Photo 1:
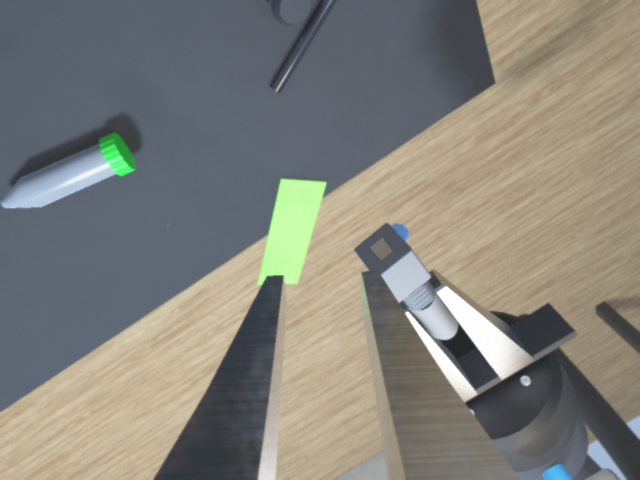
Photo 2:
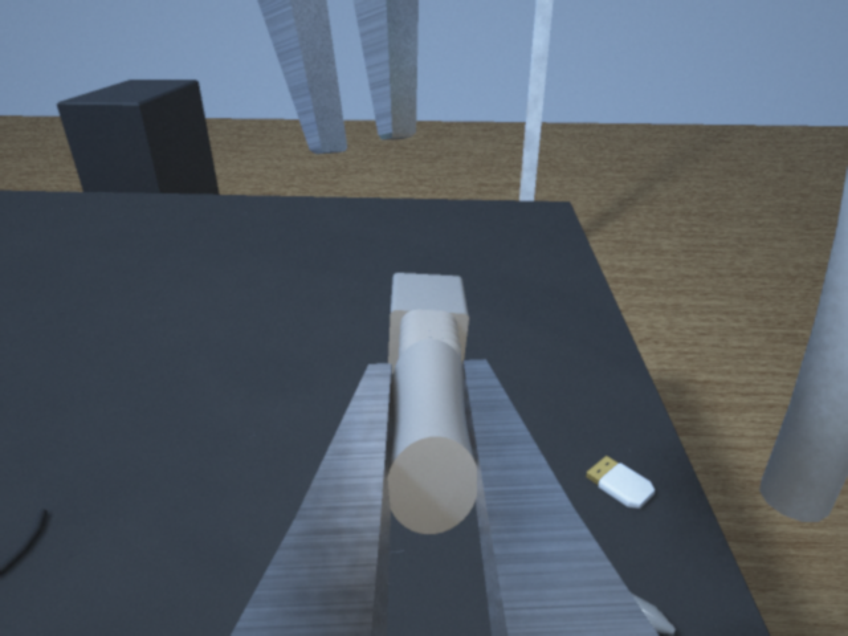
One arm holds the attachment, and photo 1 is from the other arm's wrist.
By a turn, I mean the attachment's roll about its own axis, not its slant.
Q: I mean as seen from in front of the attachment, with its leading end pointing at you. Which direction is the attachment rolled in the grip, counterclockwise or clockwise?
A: Counterclockwise
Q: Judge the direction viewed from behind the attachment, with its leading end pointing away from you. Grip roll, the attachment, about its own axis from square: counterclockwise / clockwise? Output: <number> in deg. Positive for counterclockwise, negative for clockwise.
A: -6.1
